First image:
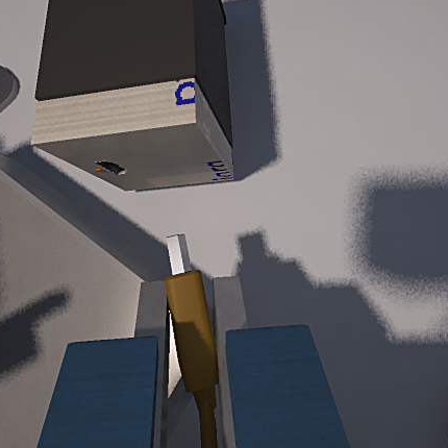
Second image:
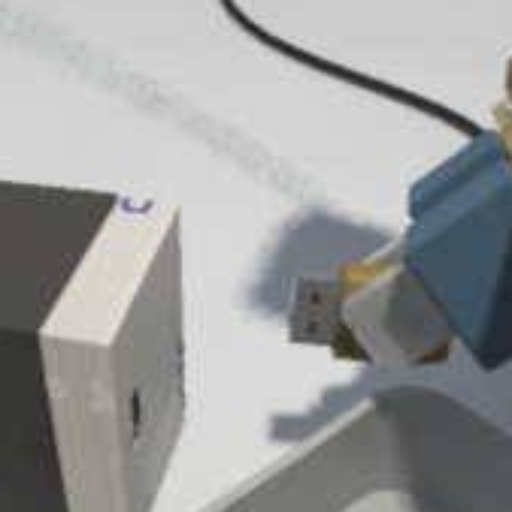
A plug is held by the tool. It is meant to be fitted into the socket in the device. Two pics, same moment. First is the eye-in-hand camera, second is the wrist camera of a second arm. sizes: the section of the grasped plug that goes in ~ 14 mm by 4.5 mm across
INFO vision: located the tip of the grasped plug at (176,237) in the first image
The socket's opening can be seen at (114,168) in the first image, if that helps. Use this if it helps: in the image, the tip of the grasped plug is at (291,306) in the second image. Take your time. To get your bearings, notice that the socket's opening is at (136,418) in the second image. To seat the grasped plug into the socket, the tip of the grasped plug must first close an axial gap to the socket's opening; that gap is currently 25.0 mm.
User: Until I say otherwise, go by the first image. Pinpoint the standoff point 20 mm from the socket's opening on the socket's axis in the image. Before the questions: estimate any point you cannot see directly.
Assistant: (110,231)
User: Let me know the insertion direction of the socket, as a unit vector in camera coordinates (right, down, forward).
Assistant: [-0.06, -0.93, 0.37]
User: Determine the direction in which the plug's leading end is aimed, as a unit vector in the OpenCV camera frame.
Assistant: [-0.22, -0.92, 0.33]
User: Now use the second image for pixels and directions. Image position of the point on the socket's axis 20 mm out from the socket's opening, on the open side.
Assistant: (239,435)
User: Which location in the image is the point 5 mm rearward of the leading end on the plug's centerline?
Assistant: (317,308)
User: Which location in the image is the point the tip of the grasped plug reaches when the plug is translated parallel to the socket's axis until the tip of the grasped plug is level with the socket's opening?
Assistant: (169,289)
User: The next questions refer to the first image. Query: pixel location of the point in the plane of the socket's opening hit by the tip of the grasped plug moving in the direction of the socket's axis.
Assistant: (175,146)
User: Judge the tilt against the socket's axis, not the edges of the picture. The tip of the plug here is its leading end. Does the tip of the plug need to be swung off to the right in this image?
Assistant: Yes.
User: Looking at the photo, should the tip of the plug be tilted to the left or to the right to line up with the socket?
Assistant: To the right.
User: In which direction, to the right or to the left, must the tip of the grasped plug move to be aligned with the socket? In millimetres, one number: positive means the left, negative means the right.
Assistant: 18.0
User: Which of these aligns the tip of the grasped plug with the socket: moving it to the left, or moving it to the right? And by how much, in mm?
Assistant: left, 18.0 mm
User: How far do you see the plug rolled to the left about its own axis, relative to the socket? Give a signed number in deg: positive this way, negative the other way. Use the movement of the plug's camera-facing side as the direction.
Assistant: -16
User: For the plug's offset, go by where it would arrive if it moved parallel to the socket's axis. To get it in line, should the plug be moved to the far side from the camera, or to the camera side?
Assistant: To the far side from the camera, 21.1 mm.
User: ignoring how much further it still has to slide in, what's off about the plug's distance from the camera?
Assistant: it's too close
